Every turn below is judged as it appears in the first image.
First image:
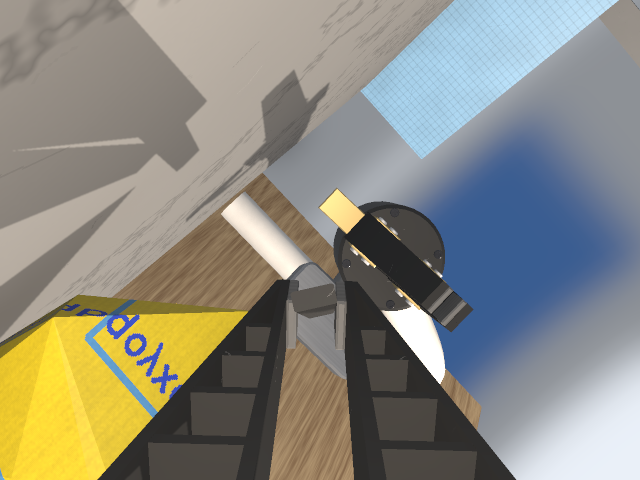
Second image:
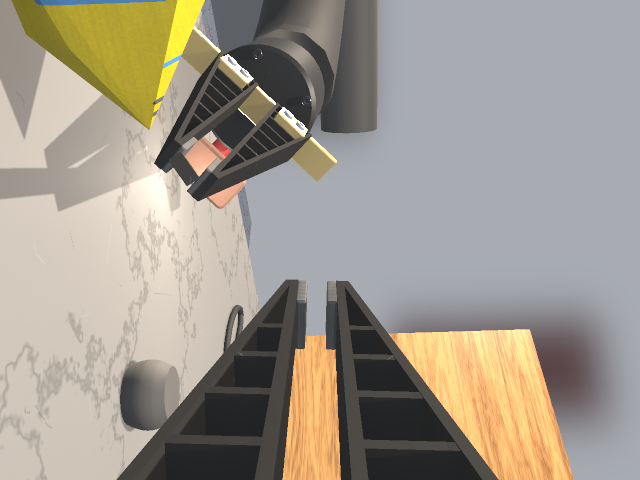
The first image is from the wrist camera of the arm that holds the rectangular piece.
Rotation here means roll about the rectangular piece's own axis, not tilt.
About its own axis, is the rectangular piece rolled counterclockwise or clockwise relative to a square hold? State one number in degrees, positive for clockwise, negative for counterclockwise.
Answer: -14
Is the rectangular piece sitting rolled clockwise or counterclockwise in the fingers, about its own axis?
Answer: Counterclockwise
